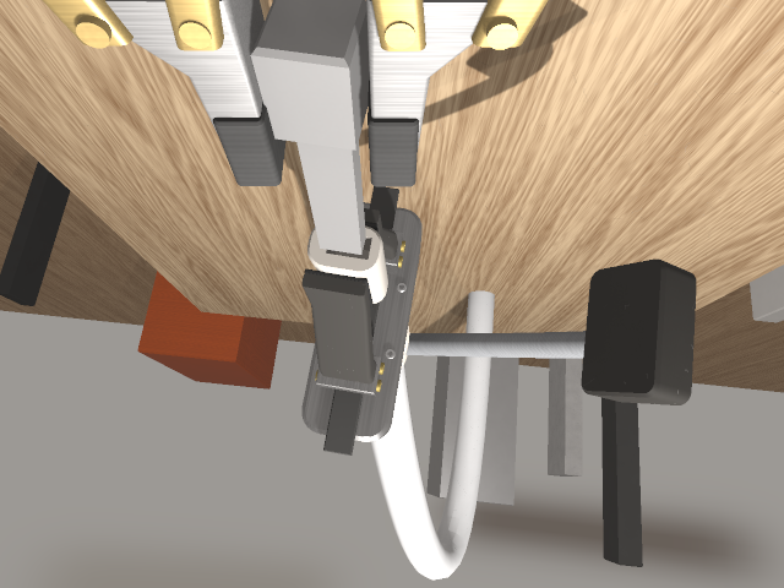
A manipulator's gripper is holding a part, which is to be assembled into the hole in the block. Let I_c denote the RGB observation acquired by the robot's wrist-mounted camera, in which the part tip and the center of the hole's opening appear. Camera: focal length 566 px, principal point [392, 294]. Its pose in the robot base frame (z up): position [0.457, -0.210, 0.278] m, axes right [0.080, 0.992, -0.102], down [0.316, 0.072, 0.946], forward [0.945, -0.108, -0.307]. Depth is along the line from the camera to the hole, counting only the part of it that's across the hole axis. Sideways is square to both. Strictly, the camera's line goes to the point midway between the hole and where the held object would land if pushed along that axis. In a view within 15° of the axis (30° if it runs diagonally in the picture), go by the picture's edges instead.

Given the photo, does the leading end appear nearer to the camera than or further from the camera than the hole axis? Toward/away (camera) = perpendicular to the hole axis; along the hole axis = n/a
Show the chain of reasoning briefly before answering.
Leading end at [343, 242], hole at [349, 245]
Gap along the axis ≈ 11.5 mm
Pushed straight in, it lands at [347, 253]
Its miss has a component of 6.7 px nearer to the camera
Scale that way ≈ 3.17 px/mm
Offset = 6.7 / 3.17 = 2.1 mm
Answer: nearer

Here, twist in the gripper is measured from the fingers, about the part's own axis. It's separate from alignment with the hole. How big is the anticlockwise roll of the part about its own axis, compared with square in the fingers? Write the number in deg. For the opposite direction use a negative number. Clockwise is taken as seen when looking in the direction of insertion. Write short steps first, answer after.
Across its leading end, its midline runs from [322, 239] to [363, 245]
Square in the fingers, that would run from [321, 242] to [364, 242]
So it's rolled about 10° clockwise
Answer: -10

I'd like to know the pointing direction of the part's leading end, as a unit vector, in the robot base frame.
[0.99, -0.07, 0.15]

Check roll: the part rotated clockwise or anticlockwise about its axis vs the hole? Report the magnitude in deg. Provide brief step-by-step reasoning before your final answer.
Across its leading end, its midline runs from [322, 239] to [363, 245]
Matched to the hole, that would run from [322, 239] to [363, 245]
So it's rolled about 0°
Answer: 0°

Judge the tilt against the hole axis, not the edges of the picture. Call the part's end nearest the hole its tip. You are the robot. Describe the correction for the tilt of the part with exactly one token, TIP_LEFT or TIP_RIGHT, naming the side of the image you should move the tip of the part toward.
TIP_RIGHT

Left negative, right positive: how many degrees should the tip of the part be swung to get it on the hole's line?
7°

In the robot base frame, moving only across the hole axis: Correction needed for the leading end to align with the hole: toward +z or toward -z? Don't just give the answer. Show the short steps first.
Move to the right ≈ 1.3 mm, along [0.00, 0.90, -0.45]
Move further from the camera ≈ 2.1 mm, along [-0.14, -0.44, -0.89]
z: 1.3 × -0.45 + 2.1 × -0.89 = -2.5 mm
Answer: -z

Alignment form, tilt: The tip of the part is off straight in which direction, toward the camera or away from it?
The tip is off straight by 14° toward the camera.

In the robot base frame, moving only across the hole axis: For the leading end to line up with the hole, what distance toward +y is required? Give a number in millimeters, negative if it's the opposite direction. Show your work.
Move to the right ≈ 1.3 mm, along [0.00, 0.90, -0.45]
Move further from the camera ≈ 2.1 mm, along [-0.14, -0.44, -0.89]
y: 1.3 × 0.9 + 2.1 × -0.44 = 0.2 mm
Answer: +0.2

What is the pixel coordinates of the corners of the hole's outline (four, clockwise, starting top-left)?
[330, 230], [372, 237], [368, 259], [325, 253]

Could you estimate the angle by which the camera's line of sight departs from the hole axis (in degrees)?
17°

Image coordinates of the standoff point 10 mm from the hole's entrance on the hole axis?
[345, 235]

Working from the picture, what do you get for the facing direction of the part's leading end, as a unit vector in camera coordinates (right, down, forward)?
[0.00, 0.45, 0.90]

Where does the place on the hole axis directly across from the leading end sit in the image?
[344, 234]

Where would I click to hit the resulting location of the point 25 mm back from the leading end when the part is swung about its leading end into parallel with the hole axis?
[331, 213]
